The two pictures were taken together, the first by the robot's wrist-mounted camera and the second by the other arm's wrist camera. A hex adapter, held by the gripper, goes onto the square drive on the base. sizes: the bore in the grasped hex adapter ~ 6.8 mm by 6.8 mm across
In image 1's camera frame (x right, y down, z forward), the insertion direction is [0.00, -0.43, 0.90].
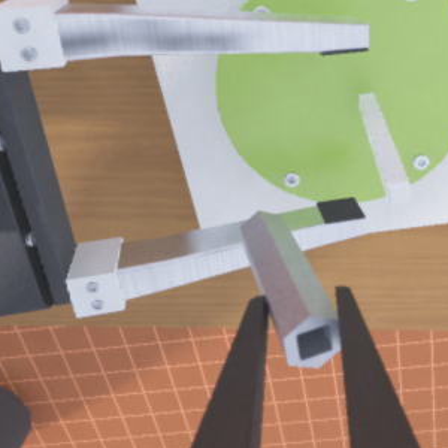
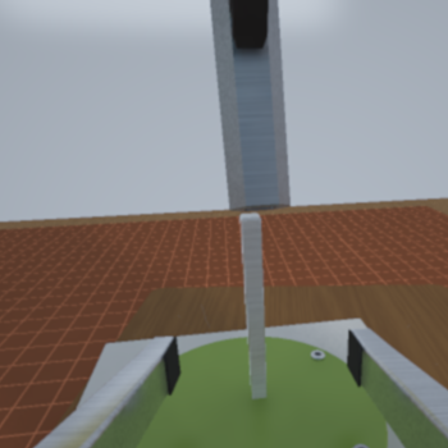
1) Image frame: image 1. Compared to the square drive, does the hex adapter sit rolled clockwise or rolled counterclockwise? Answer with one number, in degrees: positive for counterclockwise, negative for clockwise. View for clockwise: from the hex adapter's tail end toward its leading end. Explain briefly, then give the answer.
Across its leading end, its midline runs from (241, 237) to (283, 225)
Matched to the square drive, that would run from (241, 237) to (283, 224)
So it's rolled about 2° clockwise
Answer: -2
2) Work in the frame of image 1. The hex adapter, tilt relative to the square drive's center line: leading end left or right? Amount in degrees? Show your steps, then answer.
Leading end at (262, 231)
30 mm back along its center line: (295, 302)
If it were straight, that would be at (253, 313)
The difference has a component of 42.9 px right
At about 4.74 px/mm, that's 42.9 / 4.74 = 9.1 mm
Its tail end leans asin(9.1 / 30) = 18° that way, so its leading end points left
Answer: left, 18°
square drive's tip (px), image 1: (399, 194)
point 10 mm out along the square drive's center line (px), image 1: (406, 214)
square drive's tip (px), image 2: (250, 215)
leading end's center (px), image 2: (260, 208)
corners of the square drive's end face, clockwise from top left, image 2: (241, 213), (257, 212), (259, 216), (242, 217)
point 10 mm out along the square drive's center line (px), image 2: (248, 183)
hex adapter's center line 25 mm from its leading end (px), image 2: (250, 79)
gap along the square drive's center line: 10.8 mm
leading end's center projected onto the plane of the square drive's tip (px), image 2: (262, 256)
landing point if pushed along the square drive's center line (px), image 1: (264, 209)
